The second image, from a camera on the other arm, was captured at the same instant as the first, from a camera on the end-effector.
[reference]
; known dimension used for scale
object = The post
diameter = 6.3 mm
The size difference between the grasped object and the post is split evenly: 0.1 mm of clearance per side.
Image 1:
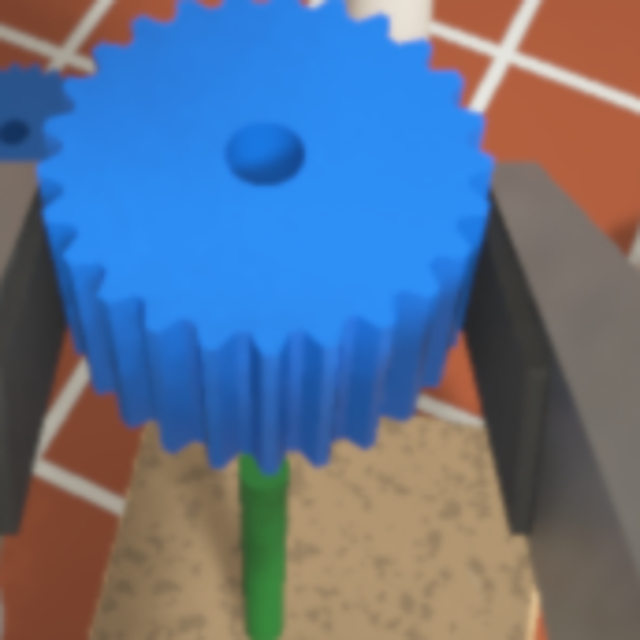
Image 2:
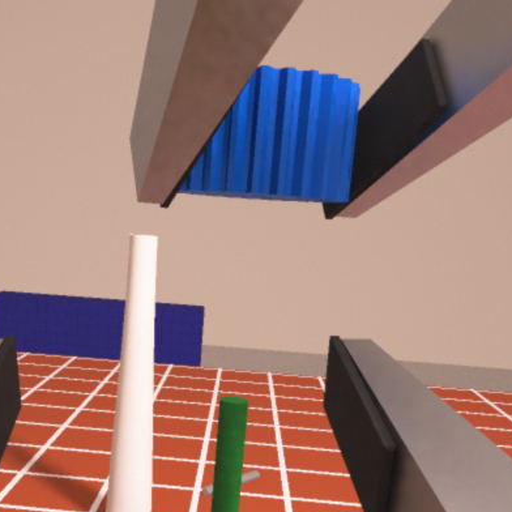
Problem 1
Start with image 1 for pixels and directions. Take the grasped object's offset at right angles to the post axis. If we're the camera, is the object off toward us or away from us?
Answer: toward us
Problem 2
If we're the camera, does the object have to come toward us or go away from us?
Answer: away from us
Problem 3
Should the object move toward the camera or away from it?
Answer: away
